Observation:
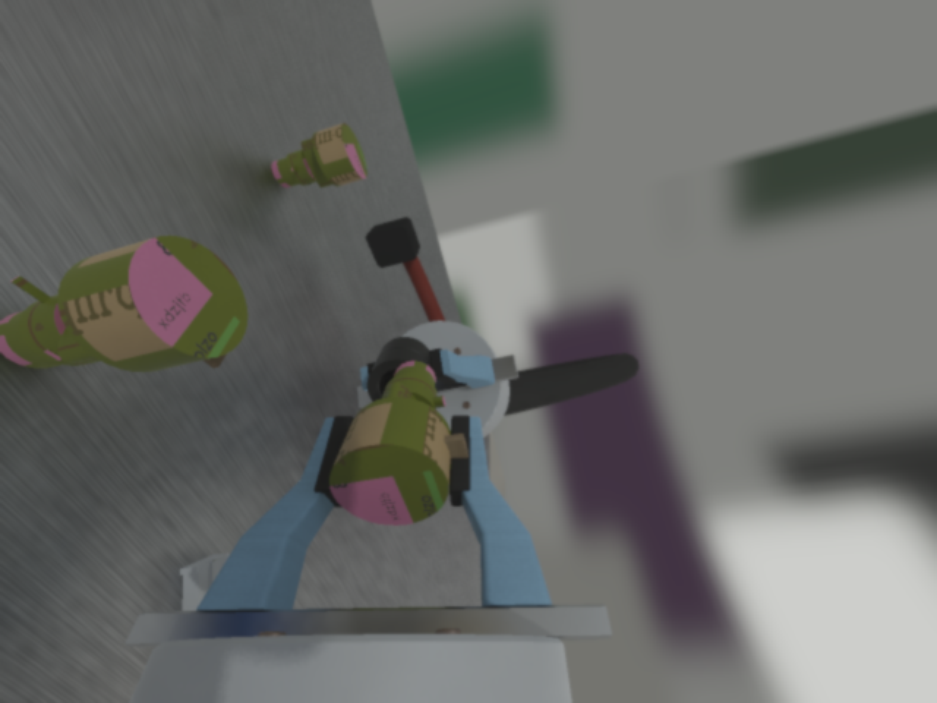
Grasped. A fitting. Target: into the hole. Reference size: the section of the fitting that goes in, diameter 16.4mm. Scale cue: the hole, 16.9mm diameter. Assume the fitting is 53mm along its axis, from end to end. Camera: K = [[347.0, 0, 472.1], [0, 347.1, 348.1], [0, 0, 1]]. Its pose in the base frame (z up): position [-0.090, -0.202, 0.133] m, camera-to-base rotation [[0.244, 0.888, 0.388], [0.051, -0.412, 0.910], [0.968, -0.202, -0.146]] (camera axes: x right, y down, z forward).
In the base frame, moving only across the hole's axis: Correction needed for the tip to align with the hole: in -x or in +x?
+x
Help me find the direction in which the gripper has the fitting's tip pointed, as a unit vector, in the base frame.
[-0.09, 0.99, -0.05]
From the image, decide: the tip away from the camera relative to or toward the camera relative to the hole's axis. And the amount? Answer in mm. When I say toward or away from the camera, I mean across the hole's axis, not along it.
toward, 12 mm
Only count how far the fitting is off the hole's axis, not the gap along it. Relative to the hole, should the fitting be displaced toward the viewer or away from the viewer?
Away from the viewer
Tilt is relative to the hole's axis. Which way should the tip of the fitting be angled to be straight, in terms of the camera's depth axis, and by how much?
Away from the camera, 6°
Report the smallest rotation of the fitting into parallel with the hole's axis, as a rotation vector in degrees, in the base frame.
[-3, -1, -5]
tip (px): (415, 377)
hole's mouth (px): (398, 387)
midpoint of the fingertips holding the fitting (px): (405, 426)
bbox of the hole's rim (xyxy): [379, 370, 417, 404]
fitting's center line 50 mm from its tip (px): (392, 477)
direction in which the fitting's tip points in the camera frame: [-0.02, -0.48, 0.88]
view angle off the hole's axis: 30°
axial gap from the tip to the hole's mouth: 10 mm
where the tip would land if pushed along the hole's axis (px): (417, 367)
